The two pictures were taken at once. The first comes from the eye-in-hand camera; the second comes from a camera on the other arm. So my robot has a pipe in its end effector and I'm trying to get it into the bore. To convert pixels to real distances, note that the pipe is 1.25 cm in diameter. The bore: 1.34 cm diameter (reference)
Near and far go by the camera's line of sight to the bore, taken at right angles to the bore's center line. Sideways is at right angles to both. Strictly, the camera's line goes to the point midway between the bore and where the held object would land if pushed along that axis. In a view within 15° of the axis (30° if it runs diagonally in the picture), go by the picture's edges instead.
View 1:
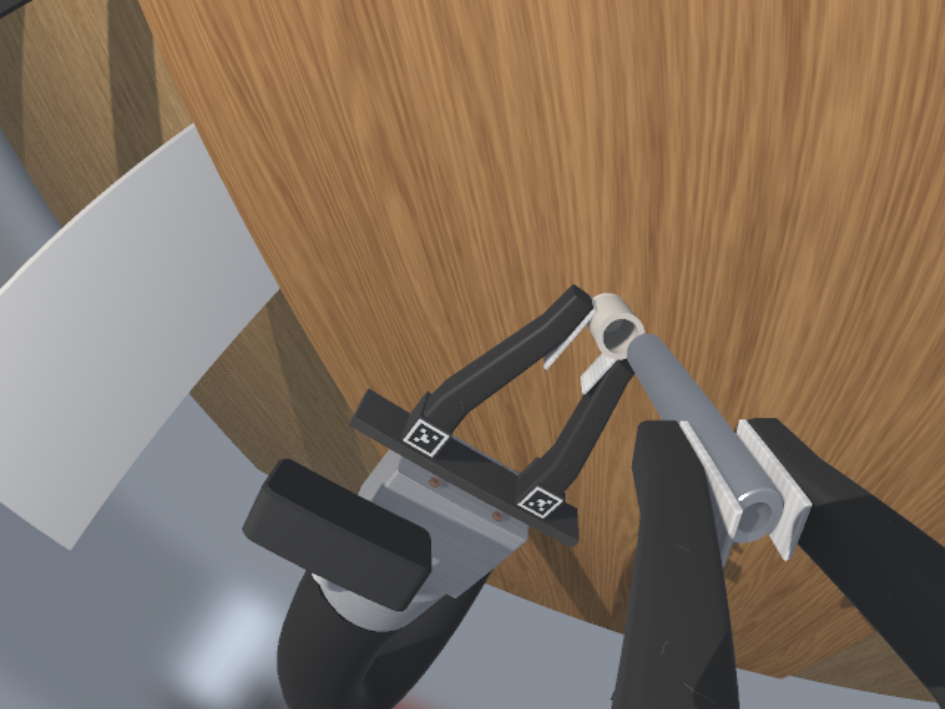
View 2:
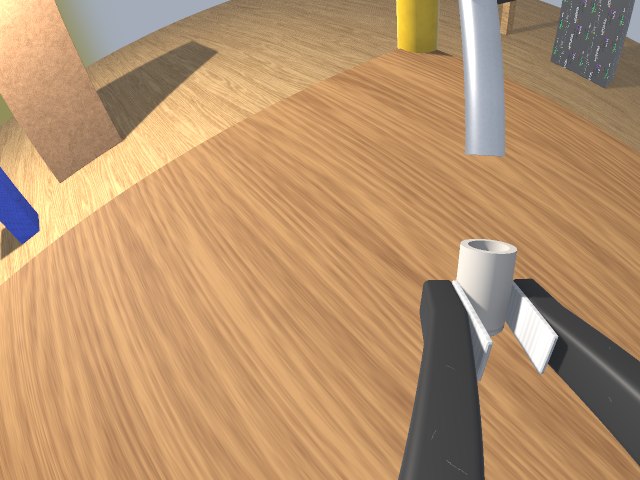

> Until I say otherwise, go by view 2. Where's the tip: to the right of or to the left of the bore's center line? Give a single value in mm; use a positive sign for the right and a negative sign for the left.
-3.4
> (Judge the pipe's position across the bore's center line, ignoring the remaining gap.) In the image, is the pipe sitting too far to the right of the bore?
No
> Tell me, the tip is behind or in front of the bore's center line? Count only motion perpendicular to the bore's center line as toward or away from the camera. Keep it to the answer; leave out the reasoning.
Behind
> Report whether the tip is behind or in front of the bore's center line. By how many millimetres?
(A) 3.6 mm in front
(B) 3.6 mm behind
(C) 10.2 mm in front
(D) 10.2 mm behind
B
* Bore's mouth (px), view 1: [620, 336]
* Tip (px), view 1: [645, 352]
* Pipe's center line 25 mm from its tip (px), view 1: [669, 385]
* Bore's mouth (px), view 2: [488, 245]
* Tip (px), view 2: [485, 155]
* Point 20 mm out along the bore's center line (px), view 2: [494, 179]
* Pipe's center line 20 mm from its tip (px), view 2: [484, 90]
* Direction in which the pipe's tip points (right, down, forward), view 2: [0.02, 0.97, 0.23]
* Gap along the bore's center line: 27.1 mm
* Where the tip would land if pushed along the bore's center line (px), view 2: [478, 241]
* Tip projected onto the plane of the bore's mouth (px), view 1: [625, 324]
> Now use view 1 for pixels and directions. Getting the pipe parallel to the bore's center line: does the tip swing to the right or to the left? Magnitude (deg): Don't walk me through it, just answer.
1 deg left
